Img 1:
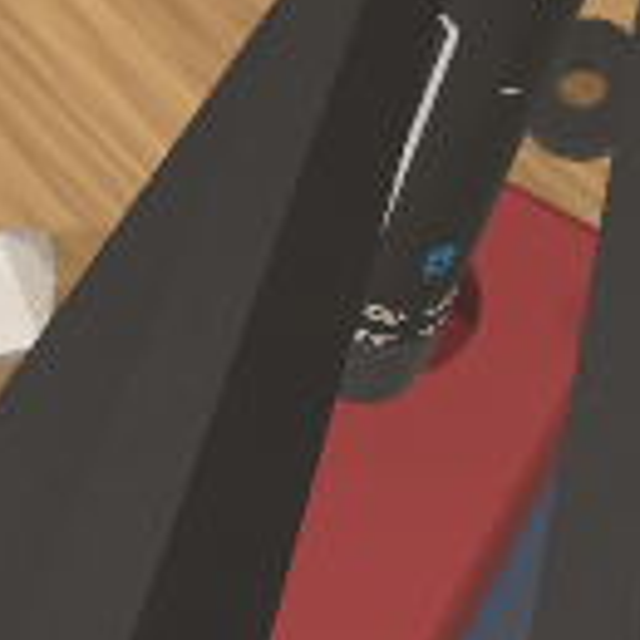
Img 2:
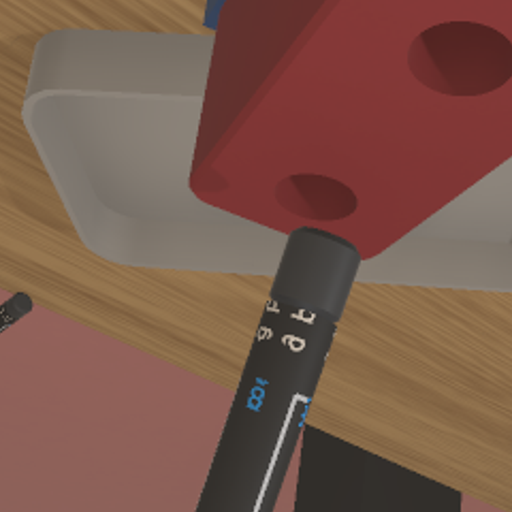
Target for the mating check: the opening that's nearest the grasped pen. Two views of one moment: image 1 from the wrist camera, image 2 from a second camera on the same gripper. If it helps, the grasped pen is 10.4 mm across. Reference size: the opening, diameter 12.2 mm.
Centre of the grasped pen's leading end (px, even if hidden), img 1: (362, 349)
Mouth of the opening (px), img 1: (410, 302)
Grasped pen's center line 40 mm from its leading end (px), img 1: (471, 77)
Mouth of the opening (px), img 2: (315, 198)
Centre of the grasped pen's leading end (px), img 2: (328, 239)
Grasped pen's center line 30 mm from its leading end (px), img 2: (256, 447)
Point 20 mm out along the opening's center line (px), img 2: (294, 327)
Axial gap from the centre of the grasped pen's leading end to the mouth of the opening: 9.2 mm
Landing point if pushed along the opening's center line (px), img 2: (337, 178)
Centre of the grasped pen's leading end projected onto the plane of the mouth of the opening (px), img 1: (366, 372)

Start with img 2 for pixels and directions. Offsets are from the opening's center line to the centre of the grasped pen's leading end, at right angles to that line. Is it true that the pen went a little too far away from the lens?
No

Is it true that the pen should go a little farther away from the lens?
Yes

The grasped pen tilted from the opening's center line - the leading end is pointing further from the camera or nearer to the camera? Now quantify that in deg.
Nearer, 16°

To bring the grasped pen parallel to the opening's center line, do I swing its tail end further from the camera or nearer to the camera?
Nearer

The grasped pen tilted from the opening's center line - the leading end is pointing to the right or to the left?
Right

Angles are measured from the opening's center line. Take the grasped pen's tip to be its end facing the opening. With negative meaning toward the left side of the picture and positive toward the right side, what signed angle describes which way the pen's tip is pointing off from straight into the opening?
+10°

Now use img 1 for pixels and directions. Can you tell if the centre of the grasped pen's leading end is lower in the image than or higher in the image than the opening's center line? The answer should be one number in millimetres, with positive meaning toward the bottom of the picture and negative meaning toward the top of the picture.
6.0

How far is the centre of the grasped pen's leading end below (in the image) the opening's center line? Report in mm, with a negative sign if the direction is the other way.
6.0
